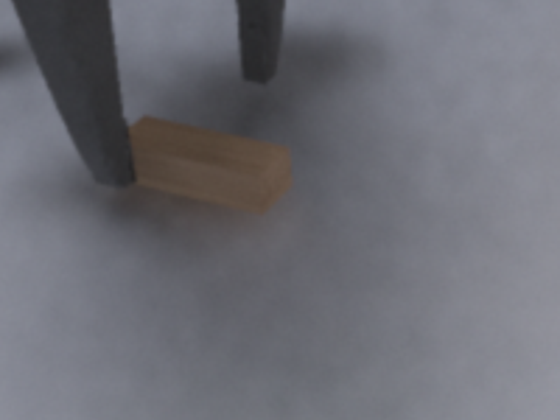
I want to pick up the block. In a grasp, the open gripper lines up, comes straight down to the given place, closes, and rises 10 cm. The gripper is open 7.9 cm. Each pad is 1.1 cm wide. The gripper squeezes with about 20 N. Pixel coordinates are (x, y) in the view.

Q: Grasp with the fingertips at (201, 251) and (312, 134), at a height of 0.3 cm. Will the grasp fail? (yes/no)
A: no
